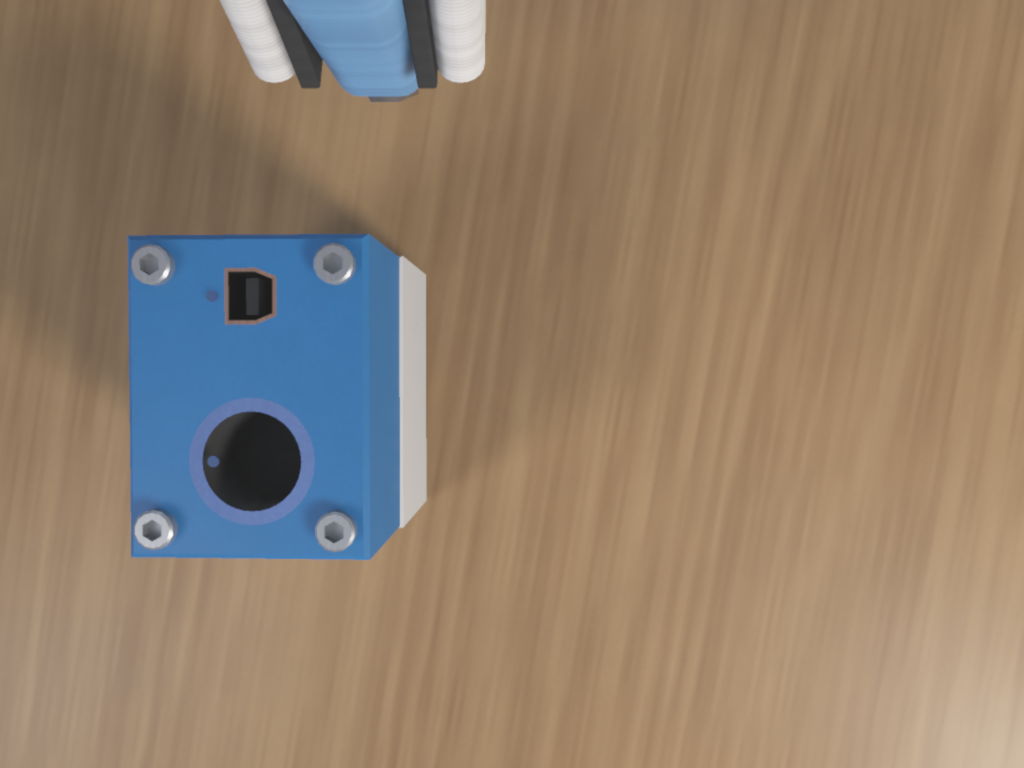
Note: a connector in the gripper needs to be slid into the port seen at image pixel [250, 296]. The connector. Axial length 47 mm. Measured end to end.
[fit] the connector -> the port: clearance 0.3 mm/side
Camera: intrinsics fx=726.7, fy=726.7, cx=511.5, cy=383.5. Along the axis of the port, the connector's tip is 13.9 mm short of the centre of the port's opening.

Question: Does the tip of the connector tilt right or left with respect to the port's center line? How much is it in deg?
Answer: Left, 2 degrees

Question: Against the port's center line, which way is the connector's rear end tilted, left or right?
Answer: Right

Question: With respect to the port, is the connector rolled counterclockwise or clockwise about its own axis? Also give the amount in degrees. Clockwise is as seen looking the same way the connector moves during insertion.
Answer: 0 degrees

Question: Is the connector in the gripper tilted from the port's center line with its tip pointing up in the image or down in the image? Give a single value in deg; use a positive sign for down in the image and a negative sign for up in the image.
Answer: -2

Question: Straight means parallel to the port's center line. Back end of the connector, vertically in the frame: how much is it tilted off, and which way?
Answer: 2°, down

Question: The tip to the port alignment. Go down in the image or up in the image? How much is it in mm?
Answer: Down, 32.0 mm

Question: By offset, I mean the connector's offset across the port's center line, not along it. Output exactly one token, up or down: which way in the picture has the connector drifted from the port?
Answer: up

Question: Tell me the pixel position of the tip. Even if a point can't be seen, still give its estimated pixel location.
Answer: (394, 75)

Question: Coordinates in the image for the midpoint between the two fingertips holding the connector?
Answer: (373, 34)

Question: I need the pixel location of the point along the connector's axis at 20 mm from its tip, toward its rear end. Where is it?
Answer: (369, 16)

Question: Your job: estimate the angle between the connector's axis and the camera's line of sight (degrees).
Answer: 21 degrees

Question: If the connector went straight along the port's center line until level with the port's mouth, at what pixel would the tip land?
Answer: (411, 108)

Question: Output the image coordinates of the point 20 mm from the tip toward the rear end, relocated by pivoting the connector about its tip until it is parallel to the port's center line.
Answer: (362, 11)
